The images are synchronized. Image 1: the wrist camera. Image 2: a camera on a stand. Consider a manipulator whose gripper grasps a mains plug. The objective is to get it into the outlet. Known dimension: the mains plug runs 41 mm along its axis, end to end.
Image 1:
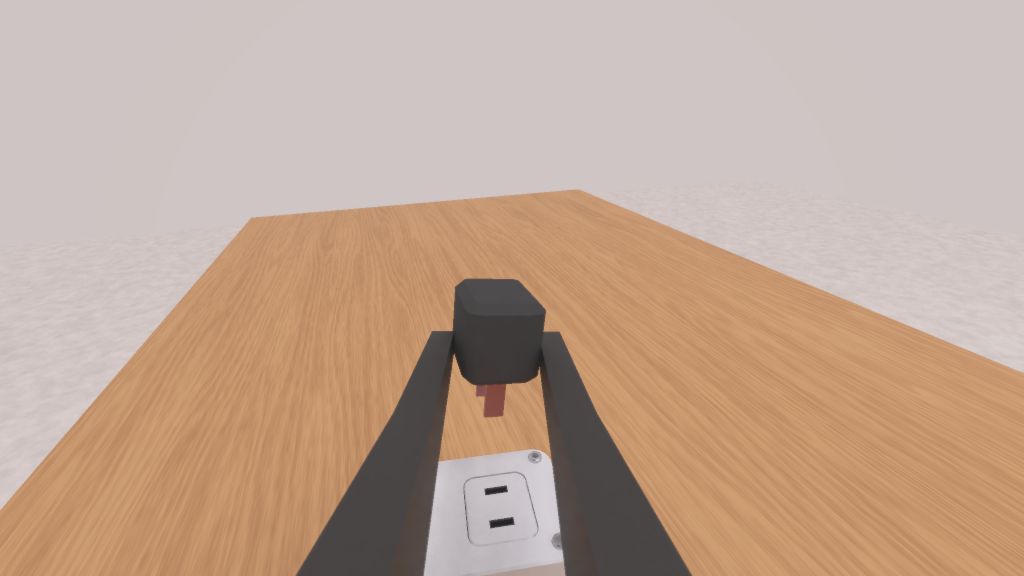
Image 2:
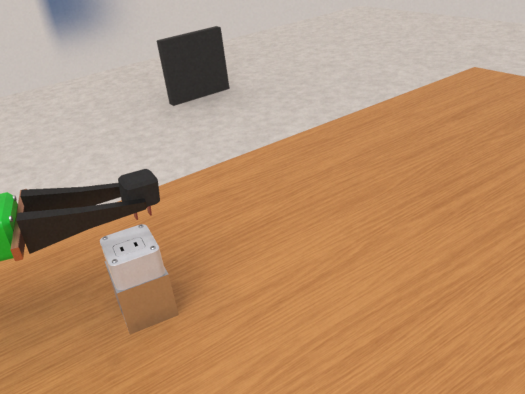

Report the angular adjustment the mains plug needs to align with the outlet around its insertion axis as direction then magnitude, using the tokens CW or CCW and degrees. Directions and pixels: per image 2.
CW 5
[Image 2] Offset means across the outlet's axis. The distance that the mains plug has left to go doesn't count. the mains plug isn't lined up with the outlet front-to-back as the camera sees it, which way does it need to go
forward, toward the camera
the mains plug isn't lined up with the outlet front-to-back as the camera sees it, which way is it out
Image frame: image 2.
back, away from the camera
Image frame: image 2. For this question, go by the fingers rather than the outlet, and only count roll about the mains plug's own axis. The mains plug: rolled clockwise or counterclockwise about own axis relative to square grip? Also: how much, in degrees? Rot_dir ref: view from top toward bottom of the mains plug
counterclockwise, 14°
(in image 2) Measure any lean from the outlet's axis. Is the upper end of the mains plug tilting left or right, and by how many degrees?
Right, 5 degrees
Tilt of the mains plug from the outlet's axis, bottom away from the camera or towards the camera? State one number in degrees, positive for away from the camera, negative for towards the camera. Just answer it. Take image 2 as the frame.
7
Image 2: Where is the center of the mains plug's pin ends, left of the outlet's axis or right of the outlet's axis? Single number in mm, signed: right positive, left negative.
18.8
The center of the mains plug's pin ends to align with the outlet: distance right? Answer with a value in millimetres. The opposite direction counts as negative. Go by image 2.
-18.8
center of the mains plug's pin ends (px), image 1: (488, 405)
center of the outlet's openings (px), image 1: (498, 505)
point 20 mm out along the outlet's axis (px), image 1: (496, 458)
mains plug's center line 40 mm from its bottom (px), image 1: (498, 293)
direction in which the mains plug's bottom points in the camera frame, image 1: [-0.09, 0.95, 0.31]
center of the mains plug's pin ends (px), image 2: (143, 216)
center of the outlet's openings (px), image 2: (128, 246)
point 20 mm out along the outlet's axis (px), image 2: (123, 228)
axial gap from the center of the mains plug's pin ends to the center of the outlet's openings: 25.2 mm
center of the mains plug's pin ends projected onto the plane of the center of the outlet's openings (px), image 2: (149, 239)
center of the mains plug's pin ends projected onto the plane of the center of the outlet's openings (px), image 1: (491, 462)
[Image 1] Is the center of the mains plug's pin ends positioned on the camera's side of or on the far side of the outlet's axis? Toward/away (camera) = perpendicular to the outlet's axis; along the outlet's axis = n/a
far side
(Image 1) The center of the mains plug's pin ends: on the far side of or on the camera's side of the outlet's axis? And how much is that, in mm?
far side, 18.8 mm
